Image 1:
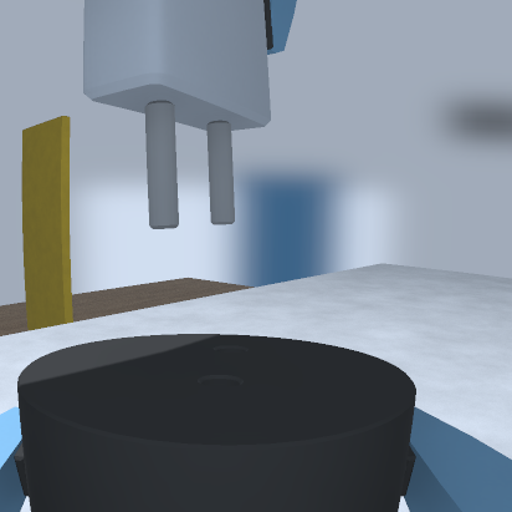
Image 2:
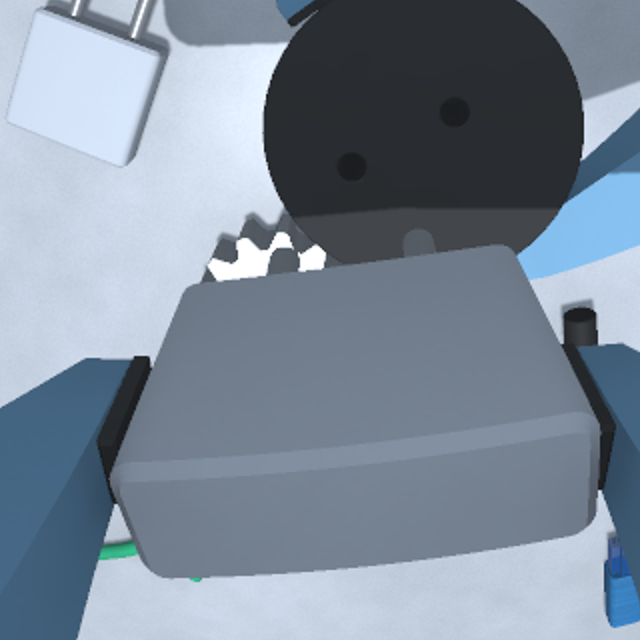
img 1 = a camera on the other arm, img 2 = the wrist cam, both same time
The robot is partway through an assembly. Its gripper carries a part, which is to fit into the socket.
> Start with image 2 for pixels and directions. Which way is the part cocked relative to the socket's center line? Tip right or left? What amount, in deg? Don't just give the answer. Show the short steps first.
Tip at x=351, y=250
50 mm back along its center line: x=357, y=486
If it were straight, that would be at x=305, y=479
The difference has a component of 52.4 px right
At about 11.92 px/mm, that's 52.4 / 11.92 = 4.4 mm
Its rear end leans asin(4.4 / 50) = 5° that way, so its tip points left
Answer: left, 5 degrees

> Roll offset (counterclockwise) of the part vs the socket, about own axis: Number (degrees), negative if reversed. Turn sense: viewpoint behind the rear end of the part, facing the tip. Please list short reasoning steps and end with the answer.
Across its tip, its midline runs from x=270, y=260 to x=432, y=239
Matched to the socket, that would run from x=281, y=287 to x=423, y=212
So it's rolled about 22° clockwise
Answer: -22

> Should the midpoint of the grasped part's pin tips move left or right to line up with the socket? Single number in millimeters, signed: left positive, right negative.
-5.6

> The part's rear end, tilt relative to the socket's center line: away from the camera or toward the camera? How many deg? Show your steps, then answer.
If it were straight, the part would be seen about 23° from end-on
It's seen about 24° from end-on
Its rear end leans 24 - 23 = 1° away from the camera, so its tip points toward the camera
Answer: away, 1 degree

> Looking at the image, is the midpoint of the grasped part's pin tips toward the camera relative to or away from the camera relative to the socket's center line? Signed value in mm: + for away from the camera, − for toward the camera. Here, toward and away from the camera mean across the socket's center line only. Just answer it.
11.7

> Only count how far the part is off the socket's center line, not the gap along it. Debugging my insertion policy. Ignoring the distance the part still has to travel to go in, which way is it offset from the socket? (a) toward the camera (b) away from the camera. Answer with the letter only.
b

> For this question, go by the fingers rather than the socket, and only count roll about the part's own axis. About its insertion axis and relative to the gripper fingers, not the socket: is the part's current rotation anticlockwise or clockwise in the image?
anticlockwise

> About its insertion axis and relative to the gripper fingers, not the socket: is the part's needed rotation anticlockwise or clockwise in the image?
clockwise
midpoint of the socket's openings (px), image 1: x=226, y=362
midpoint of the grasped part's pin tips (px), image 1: x=196, y=226
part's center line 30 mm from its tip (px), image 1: x=189, y=49
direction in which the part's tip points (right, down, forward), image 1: [0.04, 0.99, 0.17]
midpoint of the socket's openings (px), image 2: x=402, y=140
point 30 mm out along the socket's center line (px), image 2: x=400, y=202
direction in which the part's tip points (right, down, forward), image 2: [-0.01, -0.29, 0.96]
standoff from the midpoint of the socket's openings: 19.6 mm
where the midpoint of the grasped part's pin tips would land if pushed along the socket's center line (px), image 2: x=360, y=204
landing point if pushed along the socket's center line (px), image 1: x=194, y=345
